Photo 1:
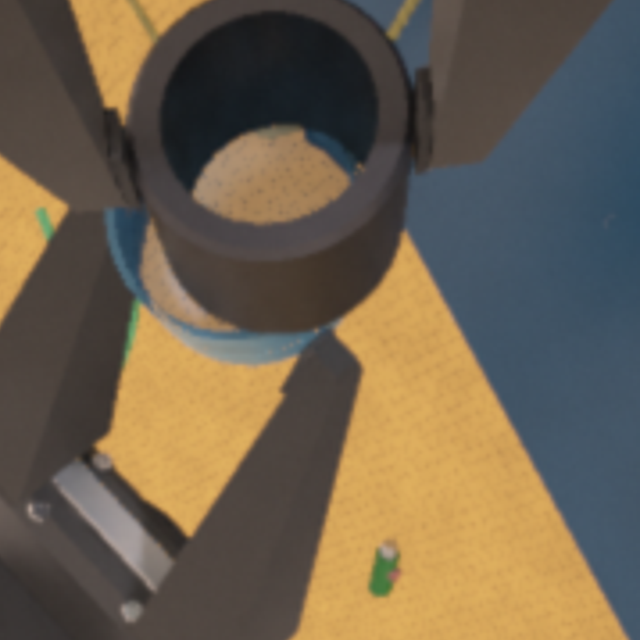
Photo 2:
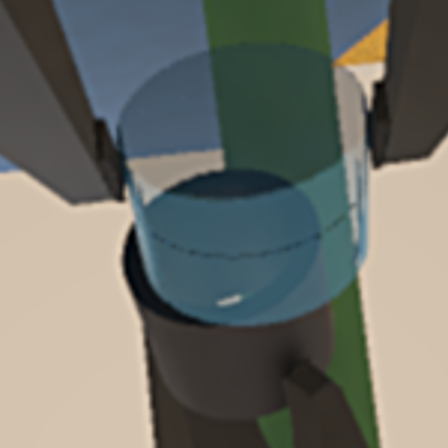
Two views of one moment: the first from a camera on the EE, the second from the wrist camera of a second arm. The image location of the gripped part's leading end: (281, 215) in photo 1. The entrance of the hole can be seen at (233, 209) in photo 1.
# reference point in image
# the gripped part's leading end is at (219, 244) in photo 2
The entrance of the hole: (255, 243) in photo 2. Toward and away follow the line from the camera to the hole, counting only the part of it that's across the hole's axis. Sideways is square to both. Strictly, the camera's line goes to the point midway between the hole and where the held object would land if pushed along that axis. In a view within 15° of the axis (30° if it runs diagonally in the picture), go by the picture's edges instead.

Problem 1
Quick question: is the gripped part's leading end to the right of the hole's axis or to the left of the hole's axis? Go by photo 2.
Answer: Left
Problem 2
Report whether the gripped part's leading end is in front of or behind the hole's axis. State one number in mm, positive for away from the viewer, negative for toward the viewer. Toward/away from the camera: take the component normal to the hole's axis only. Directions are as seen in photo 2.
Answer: 4.2
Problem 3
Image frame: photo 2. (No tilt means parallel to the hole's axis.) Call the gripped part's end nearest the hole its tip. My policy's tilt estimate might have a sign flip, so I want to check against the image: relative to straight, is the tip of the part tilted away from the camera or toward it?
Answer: The tip is tilted toward the camera.
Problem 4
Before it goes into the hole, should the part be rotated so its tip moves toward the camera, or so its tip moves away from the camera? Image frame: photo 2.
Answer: It should be rotated so its tip moves away from the camera.
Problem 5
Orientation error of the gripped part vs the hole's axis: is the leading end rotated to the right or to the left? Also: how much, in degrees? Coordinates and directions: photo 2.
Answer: Left, 4 degrees
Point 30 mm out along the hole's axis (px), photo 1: (200, 141)
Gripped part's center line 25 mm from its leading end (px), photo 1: (270, 133)
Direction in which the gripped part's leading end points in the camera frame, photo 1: [0.11, 0.09, 0.99]
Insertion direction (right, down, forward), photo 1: [0.15, -0.04, 0.99]
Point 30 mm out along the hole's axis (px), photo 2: (270, 367)
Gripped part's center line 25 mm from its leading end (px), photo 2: (242, 333)
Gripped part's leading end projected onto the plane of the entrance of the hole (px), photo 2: (217, 232)
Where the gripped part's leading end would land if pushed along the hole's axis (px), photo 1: (282, 220)
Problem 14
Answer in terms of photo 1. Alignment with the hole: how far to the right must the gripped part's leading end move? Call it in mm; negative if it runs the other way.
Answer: -5.8
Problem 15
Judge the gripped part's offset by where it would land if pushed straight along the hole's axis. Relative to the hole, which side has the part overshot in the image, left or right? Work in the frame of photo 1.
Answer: Right
